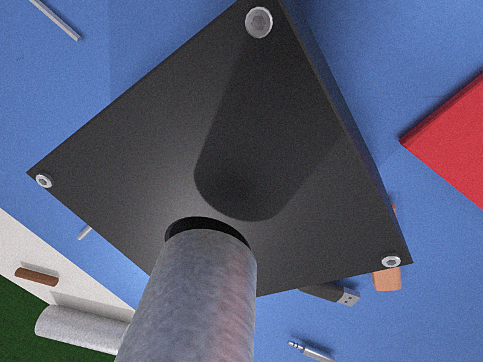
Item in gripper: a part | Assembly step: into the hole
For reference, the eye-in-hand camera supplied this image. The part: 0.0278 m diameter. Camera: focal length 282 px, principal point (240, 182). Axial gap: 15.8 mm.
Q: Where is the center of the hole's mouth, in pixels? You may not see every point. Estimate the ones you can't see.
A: (207, 248)

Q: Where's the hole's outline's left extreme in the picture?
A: (168, 236)

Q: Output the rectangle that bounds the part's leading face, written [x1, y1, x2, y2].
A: [160, 229, 256, 295]

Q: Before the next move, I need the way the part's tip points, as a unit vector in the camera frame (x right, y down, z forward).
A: [0.08, -0.55, 0.83]

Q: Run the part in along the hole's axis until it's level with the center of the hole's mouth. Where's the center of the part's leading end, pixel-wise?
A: (220, 225)

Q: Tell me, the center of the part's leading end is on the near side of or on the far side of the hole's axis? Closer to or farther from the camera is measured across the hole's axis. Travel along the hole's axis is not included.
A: near side

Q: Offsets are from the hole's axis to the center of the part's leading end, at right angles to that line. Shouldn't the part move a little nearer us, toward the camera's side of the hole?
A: No

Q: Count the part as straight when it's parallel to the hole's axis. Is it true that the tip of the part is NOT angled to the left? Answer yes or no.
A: no

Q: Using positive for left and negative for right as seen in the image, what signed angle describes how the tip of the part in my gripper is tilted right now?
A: 4°

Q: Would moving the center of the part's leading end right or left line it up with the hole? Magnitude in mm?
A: left, 1.9 mm

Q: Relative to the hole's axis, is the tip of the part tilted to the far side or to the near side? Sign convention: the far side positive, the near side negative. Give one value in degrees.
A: 5

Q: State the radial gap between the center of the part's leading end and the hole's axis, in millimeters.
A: 13.9 mm
